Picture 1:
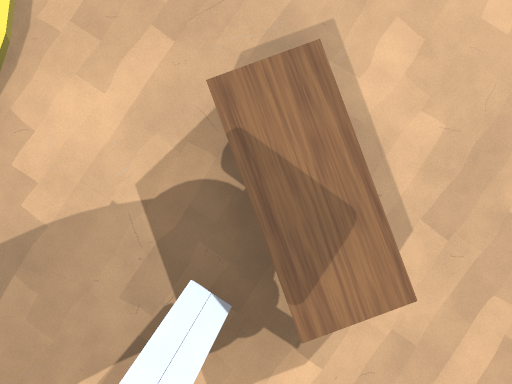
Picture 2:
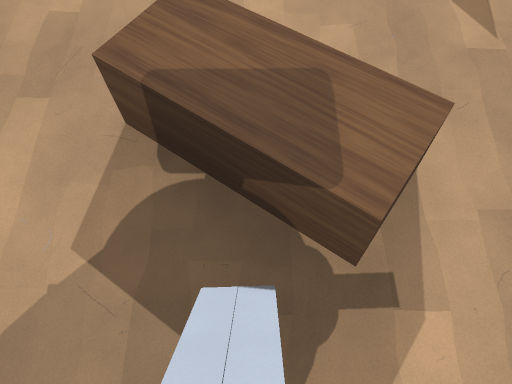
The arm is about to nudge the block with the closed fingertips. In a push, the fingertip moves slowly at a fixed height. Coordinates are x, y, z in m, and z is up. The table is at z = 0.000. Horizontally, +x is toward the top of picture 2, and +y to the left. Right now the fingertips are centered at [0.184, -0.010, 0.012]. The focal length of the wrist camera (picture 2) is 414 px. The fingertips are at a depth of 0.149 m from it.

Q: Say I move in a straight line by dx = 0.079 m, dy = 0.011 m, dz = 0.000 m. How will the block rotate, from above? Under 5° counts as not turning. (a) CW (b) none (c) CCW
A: a

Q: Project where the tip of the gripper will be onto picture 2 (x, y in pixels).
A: [218, 127]

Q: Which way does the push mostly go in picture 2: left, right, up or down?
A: up
